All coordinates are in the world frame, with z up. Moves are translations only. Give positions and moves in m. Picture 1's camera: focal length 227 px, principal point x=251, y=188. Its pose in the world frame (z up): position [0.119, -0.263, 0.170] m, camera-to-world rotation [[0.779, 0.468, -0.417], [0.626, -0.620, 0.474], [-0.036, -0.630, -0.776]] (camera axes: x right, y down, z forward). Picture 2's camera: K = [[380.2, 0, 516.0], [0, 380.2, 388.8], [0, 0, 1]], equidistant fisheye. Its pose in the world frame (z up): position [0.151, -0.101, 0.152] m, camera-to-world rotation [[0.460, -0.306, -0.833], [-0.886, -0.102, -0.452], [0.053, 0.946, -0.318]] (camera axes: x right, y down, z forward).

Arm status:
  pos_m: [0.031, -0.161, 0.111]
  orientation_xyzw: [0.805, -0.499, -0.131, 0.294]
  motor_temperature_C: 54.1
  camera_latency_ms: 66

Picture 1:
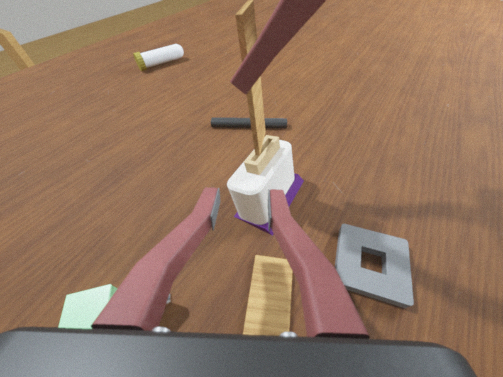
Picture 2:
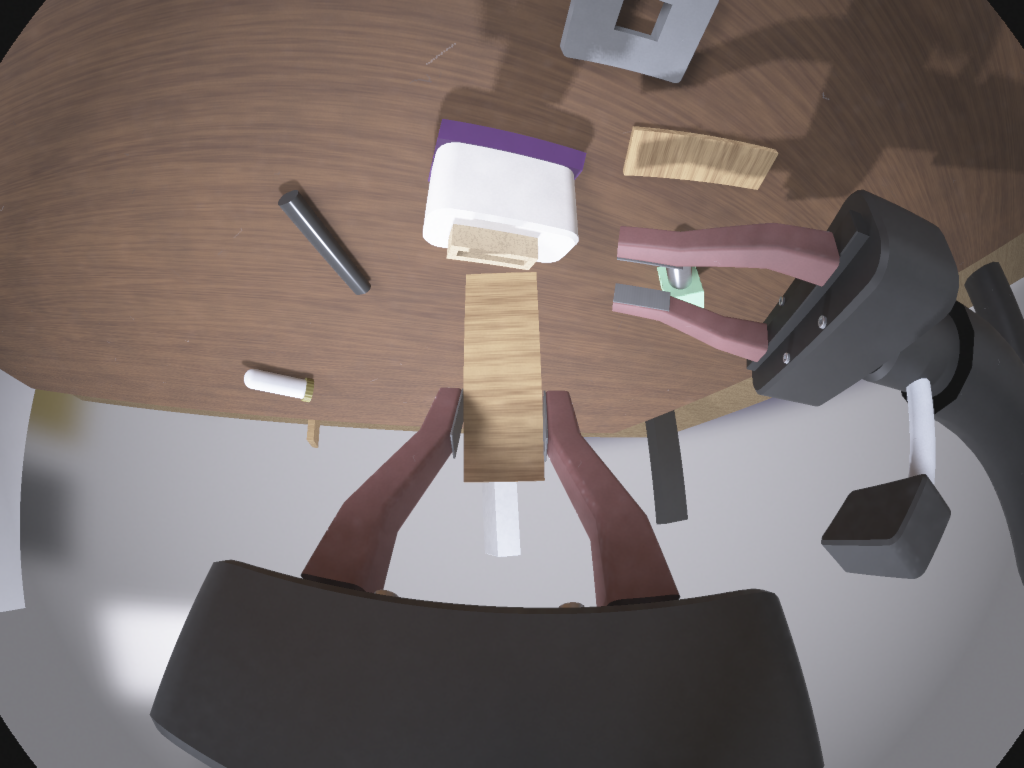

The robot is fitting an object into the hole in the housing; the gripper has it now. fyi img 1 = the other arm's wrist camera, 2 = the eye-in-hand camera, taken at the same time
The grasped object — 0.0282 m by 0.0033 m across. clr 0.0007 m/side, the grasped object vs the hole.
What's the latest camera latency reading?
66 ms
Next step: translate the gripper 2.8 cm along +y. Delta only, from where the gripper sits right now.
[0.000, 0.028, 0.000]
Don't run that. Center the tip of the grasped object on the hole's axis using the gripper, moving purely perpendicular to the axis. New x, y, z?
[0.028, -0.158, 0.111]
